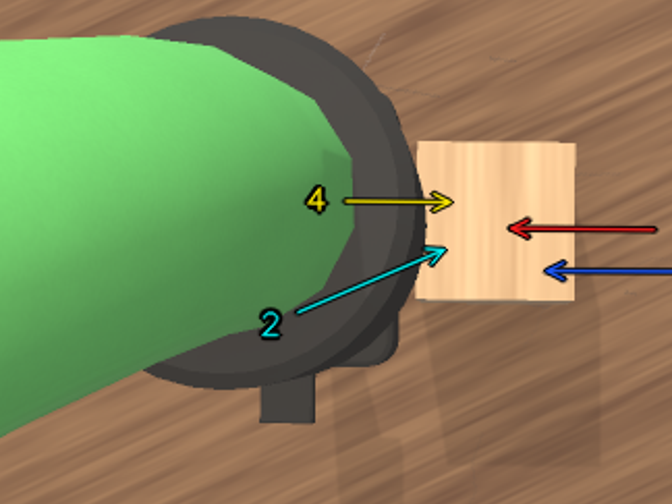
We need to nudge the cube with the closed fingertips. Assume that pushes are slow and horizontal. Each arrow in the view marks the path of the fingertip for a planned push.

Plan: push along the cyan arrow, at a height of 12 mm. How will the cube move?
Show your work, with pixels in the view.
The push goes from (297, 312) to (443, 249).
In the view, it goes mostly right.
The center of mass is at (494, 226).
The push's line passes through the center of mass.
Pushing right, through the center of mass, slides it with almost no turn.
Answer: It slides along with almost no turn.
